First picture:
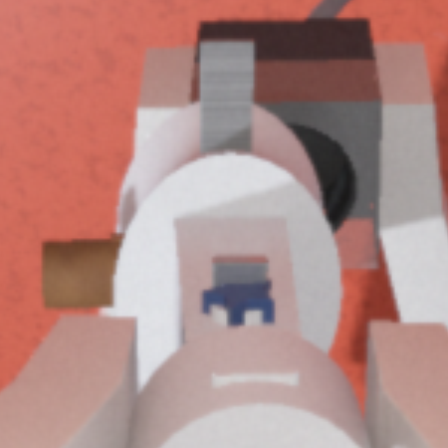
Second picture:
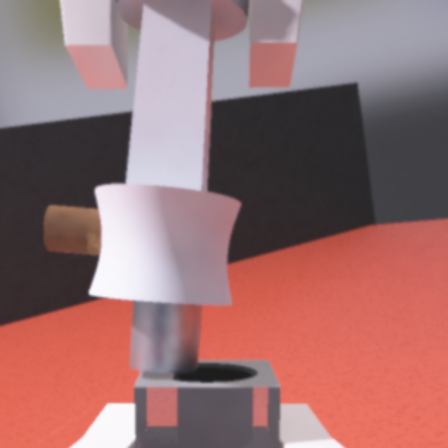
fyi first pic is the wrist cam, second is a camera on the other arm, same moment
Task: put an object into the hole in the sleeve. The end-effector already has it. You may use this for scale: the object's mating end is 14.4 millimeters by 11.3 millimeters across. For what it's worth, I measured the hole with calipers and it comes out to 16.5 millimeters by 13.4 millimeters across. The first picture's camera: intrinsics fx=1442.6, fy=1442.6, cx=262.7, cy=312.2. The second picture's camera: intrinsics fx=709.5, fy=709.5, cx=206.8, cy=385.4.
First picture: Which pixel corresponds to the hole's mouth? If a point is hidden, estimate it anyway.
[286, 188]
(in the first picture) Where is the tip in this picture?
[216, 192]
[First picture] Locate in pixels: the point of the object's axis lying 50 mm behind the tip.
[240, 398]
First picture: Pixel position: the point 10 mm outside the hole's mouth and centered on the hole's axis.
[287, 226]
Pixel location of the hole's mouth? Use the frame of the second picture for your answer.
[207, 372]
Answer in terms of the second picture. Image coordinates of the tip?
[156, 367]
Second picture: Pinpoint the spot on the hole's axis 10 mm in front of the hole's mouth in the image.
[207, 316]
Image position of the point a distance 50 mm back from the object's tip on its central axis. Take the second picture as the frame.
[178, 70]
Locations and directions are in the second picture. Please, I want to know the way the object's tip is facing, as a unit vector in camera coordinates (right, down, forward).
[-0.08, 0.99, 0.15]
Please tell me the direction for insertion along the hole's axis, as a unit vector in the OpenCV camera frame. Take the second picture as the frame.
[0.00, 0.98, 0.22]
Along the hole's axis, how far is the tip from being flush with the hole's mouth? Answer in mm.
0.9 mm
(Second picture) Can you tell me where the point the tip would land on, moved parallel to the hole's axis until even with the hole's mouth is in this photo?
[157, 372]
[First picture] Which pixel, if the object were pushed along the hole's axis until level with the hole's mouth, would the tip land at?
[216, 189]
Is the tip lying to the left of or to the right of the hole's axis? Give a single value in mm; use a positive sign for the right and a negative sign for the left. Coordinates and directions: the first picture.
-8.9
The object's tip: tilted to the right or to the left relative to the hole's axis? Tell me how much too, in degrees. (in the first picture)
left, 4 deg
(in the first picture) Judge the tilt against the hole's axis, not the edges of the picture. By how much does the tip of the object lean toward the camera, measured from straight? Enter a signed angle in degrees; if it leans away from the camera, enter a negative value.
-4°
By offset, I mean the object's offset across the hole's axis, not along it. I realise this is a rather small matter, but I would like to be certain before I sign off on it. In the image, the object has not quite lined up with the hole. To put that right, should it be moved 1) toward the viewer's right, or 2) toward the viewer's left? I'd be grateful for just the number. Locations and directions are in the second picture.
1
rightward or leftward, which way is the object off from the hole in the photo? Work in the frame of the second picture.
leftward
